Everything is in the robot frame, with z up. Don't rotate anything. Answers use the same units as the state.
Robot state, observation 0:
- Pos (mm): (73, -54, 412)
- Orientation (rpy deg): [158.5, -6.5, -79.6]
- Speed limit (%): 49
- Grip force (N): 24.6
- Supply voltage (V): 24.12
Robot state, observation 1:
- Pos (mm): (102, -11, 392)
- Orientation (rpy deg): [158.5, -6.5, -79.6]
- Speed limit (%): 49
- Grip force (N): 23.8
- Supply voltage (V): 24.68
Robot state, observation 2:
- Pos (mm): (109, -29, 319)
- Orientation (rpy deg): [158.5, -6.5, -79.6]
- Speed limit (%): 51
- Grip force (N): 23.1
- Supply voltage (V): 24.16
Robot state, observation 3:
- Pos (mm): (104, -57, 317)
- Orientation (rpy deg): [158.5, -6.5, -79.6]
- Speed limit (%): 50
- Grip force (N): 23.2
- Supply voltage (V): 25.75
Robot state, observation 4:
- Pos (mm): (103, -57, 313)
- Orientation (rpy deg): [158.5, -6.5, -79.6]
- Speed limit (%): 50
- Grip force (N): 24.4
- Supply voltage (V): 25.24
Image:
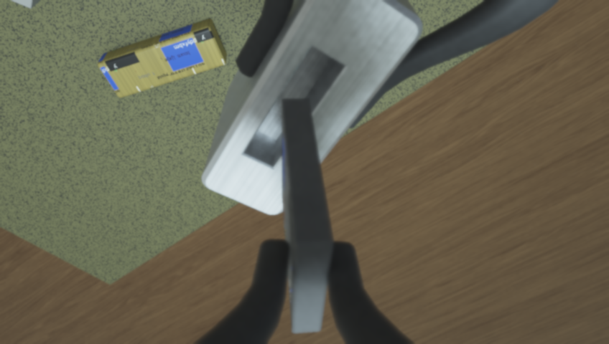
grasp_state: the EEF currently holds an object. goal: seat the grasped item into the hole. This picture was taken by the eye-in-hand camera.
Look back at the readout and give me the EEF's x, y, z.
(103, -57, 313)
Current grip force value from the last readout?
24.4 N
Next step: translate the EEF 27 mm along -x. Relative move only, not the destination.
(-27, 0, 0)
